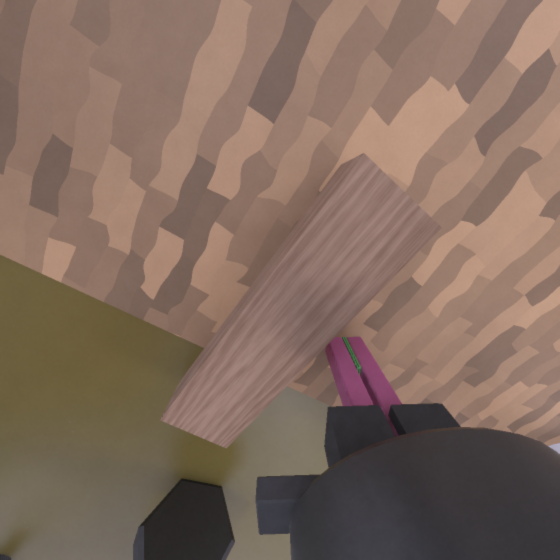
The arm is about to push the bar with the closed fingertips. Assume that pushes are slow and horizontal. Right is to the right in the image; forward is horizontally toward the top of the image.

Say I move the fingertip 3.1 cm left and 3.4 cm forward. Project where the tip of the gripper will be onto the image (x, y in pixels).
(293, 295)

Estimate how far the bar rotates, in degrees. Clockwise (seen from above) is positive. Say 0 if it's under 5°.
-22

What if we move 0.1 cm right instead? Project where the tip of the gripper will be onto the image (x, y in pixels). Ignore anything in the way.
(344, 344)

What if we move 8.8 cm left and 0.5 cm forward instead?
(197, 340)
